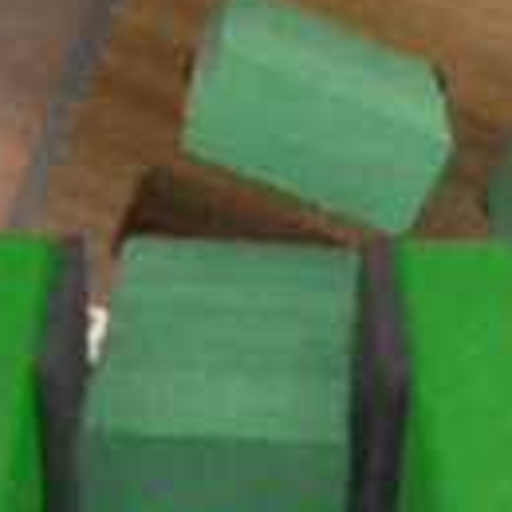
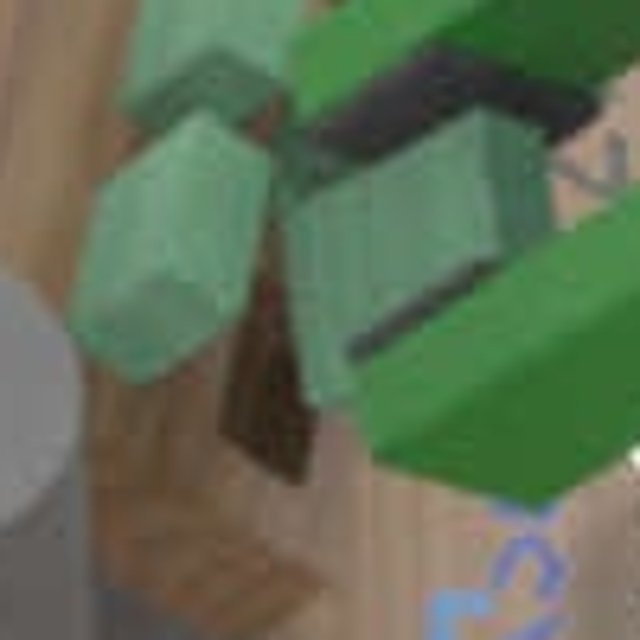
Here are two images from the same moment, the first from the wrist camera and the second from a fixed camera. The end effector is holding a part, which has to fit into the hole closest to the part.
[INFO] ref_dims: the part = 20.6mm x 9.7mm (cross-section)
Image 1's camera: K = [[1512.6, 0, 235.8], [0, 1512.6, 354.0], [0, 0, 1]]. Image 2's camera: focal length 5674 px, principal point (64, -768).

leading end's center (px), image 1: (239, 287)
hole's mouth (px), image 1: (232, 254)
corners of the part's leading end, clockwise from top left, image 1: (123, 236), (357, 248), (350, 338), (126, 325)
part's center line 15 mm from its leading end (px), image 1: (225, 389)
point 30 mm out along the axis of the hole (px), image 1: (217, 422)
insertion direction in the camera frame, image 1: [0.04, -0.50, 0.86]
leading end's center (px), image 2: (326, 320)
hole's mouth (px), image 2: (276, 378)
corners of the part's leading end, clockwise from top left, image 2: (278, 213), (346, 236), (374, 428), (305, 406)
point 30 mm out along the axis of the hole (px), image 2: (469, 244)
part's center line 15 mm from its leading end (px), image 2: (436, 261)
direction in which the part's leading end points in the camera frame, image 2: [-0.68, 0.48, 0.55]
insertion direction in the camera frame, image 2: [-0.60, 0.55, 0.59]
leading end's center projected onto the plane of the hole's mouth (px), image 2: (261, 366)
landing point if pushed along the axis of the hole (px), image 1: (242, 237)
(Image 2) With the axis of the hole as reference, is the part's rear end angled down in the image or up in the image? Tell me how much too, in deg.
5° down
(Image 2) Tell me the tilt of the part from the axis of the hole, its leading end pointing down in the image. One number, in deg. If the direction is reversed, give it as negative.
-5
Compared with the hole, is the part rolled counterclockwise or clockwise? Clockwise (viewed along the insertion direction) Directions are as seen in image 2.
counterclockwise
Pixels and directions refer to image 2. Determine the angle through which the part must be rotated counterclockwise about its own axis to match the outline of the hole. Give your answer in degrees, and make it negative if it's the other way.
-22
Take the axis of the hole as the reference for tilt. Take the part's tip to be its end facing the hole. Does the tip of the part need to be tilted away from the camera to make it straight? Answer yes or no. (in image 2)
yes
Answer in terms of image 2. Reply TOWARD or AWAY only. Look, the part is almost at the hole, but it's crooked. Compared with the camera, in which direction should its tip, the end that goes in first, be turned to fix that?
AWAY
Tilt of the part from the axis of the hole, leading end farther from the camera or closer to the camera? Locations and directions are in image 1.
closer
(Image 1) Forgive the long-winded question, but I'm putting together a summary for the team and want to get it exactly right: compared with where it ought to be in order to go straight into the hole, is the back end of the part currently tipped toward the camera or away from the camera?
Away
